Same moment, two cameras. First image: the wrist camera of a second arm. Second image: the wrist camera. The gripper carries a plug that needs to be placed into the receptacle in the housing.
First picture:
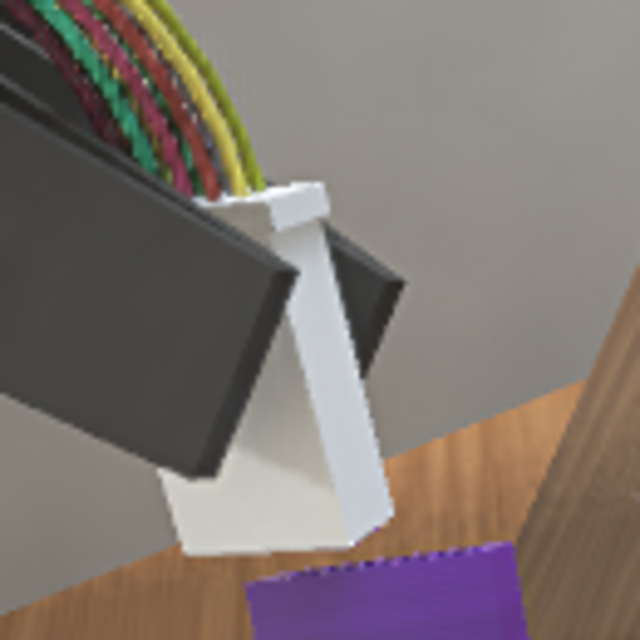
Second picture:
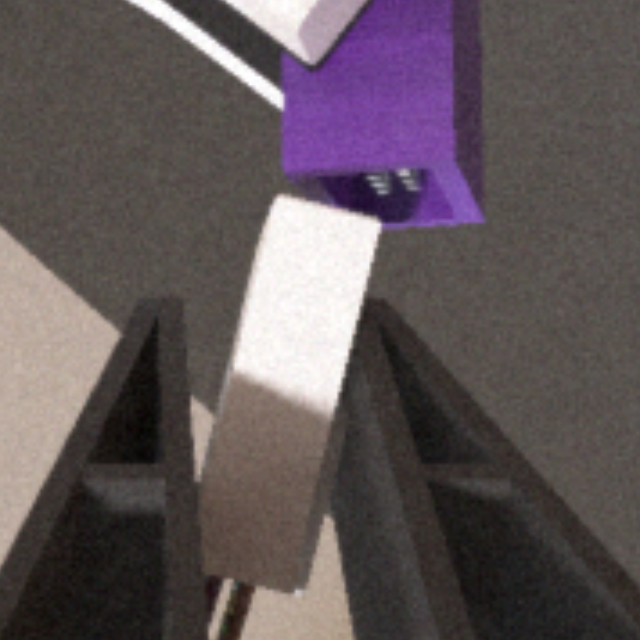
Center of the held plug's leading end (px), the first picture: x=291, y=538
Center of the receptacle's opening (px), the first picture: x=384, y=561
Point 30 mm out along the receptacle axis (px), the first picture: x=309, y=141
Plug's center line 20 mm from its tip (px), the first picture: x=212, y=253
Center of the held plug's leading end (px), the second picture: x=319, y=223
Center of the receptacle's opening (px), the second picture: x=389, y=198
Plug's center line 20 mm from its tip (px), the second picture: x=242, y=526
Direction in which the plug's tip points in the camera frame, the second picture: [0.25, -0.97, 0.03]
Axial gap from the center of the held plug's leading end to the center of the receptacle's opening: 2.6 mm
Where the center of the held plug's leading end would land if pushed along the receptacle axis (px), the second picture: x=318, y=183
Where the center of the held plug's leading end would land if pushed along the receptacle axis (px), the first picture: x=298, y=575
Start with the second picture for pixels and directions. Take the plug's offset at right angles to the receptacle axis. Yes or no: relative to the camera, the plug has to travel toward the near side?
No
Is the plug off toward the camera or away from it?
toward
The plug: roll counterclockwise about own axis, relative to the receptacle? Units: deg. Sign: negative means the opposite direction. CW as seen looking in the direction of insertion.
-17
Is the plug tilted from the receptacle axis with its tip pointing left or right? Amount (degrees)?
Right, 15°
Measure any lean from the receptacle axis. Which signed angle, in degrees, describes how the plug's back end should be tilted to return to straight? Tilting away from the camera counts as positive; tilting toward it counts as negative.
-2°
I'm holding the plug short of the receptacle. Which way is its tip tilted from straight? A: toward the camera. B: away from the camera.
A
